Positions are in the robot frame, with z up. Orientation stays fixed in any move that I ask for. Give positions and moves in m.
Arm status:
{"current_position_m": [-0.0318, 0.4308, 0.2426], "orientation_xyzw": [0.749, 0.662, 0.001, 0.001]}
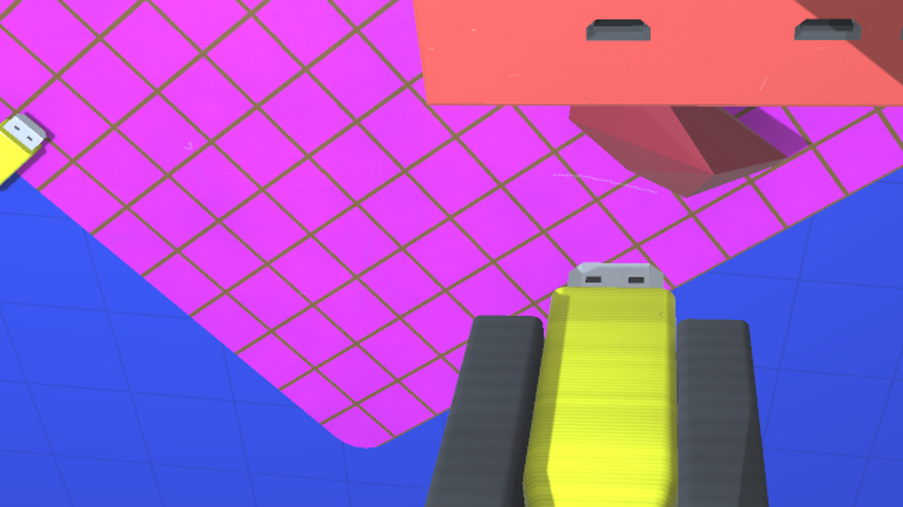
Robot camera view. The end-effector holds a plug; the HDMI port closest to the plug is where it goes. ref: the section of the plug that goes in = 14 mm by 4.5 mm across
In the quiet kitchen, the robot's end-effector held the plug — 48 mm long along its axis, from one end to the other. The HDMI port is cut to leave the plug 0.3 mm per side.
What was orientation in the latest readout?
[0.749, 0.662, 0.001, 0.001]

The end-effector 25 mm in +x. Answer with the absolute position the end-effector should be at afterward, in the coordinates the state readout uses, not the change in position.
[-0.0068, 0.4308, 0.2426]
